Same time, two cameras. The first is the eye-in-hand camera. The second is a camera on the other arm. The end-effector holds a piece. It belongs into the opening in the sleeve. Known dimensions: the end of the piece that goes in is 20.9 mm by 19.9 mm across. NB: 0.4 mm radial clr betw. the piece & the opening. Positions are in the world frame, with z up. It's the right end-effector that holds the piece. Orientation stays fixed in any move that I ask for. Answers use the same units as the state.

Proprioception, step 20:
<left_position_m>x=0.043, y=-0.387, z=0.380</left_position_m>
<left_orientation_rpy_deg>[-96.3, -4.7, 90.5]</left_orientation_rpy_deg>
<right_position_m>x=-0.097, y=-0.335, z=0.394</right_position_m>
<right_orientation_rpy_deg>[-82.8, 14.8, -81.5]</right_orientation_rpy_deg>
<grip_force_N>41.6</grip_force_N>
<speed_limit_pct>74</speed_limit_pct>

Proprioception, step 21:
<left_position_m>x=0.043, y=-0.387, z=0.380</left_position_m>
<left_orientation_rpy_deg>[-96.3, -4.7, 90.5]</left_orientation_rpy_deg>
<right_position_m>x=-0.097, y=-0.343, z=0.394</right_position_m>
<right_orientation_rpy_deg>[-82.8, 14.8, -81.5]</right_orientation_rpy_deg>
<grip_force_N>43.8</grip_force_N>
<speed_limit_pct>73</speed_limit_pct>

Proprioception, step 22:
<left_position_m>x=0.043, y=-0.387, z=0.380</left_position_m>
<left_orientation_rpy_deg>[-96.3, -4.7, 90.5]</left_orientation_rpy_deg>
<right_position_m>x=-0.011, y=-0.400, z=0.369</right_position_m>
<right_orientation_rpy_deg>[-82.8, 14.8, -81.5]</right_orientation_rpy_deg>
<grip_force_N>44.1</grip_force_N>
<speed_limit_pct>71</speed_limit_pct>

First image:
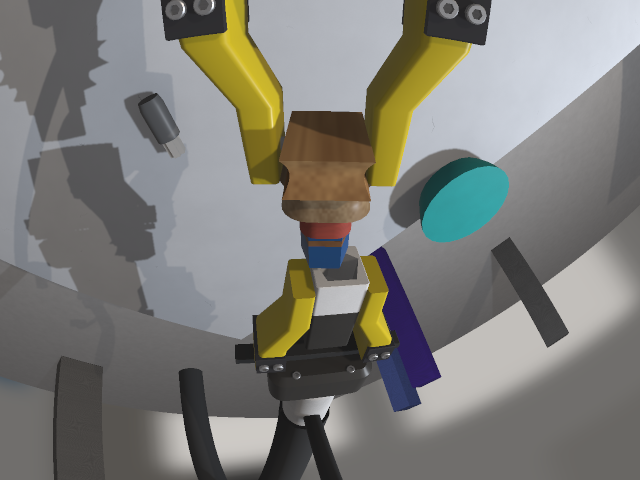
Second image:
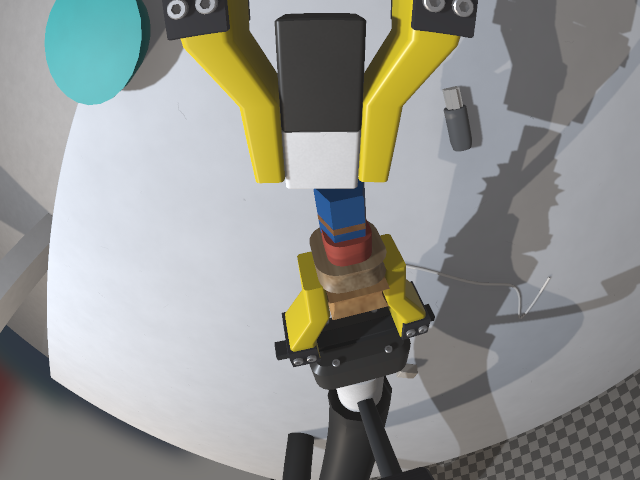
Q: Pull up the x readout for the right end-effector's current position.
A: -0.011
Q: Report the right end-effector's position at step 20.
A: x=-0.097, y=-0.335, z=0.394
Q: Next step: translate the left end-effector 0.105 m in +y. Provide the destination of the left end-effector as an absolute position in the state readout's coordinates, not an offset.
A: x=0.043, y=-0.282, z=0.380
